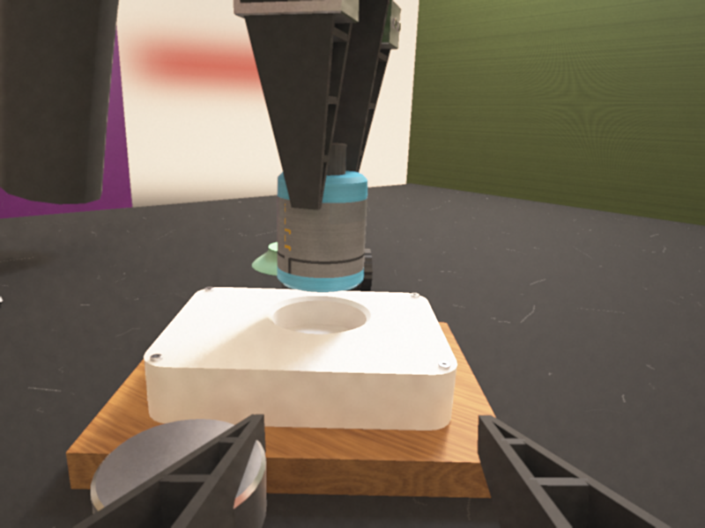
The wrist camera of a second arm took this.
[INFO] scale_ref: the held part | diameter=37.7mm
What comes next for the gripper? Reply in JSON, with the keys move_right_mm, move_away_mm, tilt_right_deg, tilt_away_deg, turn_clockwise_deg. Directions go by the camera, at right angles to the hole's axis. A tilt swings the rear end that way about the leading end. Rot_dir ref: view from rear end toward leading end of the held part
{"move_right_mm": 0.0, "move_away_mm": 0.0, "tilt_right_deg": 0, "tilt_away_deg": 0, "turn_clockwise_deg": 0}
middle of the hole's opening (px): (319, 312)
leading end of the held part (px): (320, 280)
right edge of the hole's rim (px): (366, 313)
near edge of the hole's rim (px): (319, 331)
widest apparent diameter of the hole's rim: 95 px
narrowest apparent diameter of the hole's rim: 35 px
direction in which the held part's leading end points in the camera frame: [-0.04, 0.96, 0.29]
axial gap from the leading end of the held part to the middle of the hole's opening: 15.3 mm
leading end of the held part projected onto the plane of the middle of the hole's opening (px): (319, 312)
